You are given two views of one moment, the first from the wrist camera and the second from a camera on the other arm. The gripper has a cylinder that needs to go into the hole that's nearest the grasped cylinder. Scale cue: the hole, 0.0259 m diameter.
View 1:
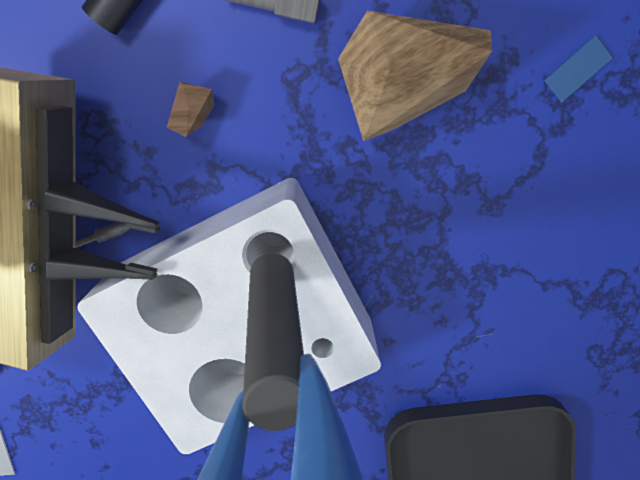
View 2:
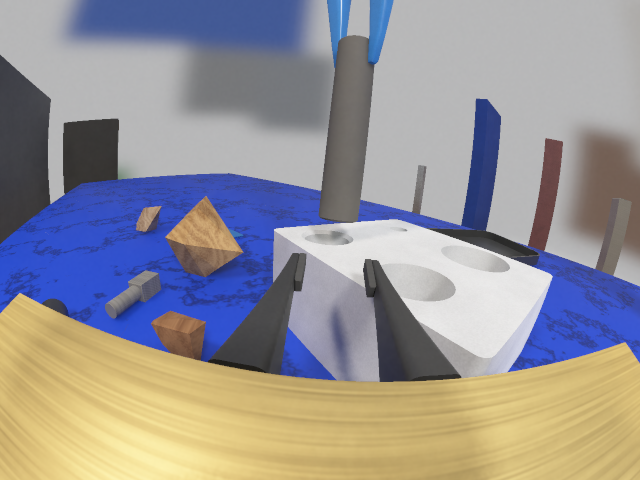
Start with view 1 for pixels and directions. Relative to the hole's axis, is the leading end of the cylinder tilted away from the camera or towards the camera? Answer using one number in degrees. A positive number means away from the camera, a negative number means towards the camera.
-1
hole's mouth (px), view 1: [269, 256]
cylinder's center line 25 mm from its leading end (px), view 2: [343, 176]
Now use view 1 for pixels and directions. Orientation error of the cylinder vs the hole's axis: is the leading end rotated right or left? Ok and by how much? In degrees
5° left
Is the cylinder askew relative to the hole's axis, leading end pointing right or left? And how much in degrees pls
5° left
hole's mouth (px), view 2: [327, 236]
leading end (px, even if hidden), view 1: [271, 272]
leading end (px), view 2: [337, 219]
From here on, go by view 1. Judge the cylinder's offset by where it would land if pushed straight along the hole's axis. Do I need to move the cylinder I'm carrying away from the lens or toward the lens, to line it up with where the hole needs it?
I need to move it toward the lens.
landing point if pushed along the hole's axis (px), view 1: [273, 265]
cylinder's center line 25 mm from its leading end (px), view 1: [272, 293]
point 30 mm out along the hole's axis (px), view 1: [265, 277]
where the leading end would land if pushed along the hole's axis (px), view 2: [336, 236]
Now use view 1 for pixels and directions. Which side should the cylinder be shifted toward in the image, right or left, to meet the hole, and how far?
Left, 3 mm
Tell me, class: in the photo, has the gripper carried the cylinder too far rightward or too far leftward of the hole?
It has carried it too far rightward.
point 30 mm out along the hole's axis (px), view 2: [332, 184]
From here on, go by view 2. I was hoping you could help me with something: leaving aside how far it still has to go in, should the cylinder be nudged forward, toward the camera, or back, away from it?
forward
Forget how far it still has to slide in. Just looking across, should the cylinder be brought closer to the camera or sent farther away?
closer
